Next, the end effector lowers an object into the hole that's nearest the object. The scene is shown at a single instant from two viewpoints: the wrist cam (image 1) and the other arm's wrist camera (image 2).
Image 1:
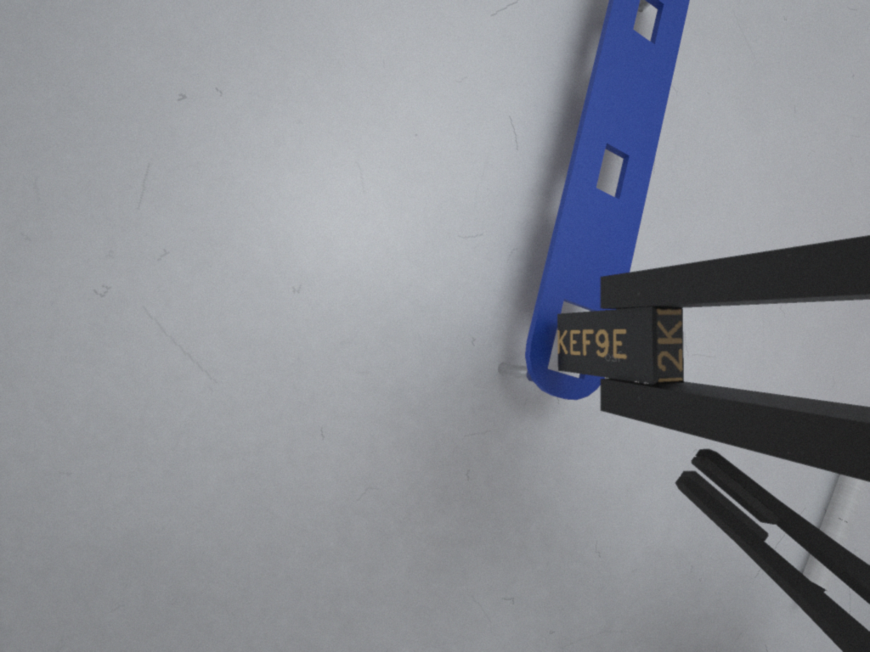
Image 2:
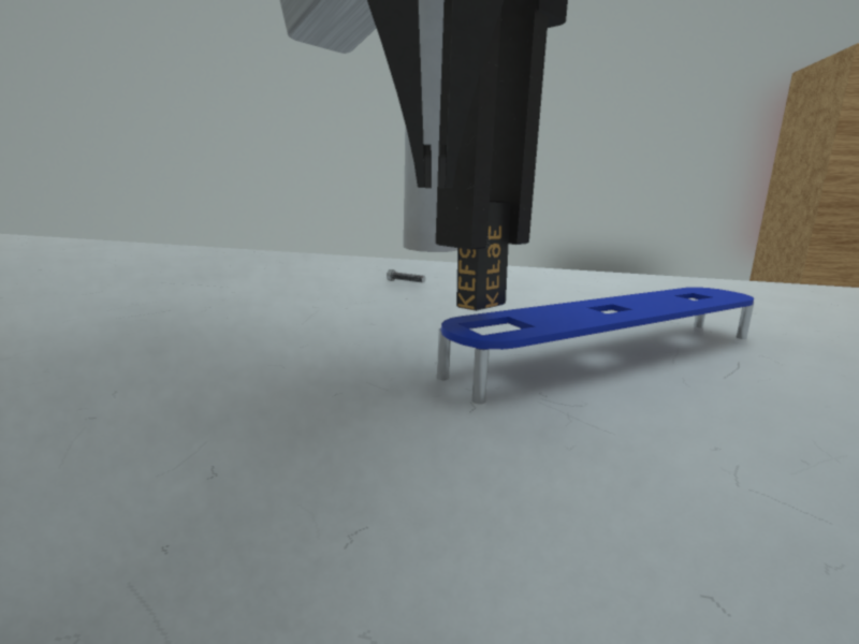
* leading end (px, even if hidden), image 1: [568, 341]
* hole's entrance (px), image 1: [574, 339]
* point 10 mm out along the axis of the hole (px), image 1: [594, 340]
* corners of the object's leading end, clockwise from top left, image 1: [557, 315], [579, 316], [579, 367], [558, 368]
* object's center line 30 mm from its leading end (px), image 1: [638, 344]
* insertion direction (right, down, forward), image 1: [-0.35, 0.00, 0.94]
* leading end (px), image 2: [481, 306]
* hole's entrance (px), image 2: [496, 325]
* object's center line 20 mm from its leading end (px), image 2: [483, 254]
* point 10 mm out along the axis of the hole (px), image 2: [498, 299]
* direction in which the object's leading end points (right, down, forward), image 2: [-0.01, 0.98, 0.22]
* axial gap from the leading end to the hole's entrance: 6.1 mm
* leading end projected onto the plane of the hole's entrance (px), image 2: [480, 321]
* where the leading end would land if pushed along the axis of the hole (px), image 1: [557, 341]
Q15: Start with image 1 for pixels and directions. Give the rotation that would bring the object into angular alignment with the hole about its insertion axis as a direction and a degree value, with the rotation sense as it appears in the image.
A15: clockwise 16 deg
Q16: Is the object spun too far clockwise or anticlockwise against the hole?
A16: anticlockwise
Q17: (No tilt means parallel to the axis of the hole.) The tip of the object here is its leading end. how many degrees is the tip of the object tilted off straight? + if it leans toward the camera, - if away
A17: -3°
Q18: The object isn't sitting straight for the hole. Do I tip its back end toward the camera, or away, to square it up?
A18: Away
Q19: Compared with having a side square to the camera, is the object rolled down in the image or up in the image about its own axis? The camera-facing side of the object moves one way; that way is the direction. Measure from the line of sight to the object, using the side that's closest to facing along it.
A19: down
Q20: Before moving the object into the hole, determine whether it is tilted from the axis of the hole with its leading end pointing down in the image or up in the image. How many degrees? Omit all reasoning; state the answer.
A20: down, 1 degree
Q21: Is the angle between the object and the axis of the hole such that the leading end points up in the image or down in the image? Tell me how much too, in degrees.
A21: down, 1 degree
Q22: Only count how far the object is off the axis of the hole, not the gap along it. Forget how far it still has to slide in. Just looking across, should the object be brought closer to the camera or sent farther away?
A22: farther away
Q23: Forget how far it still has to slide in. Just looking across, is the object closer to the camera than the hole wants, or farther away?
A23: closer
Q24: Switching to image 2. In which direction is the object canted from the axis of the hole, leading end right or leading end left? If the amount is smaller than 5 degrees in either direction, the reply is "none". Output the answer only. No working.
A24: none
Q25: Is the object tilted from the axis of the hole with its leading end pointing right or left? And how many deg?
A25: right, 1 degree
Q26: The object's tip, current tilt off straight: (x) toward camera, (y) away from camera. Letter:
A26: x
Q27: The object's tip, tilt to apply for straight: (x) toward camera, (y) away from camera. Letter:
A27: y
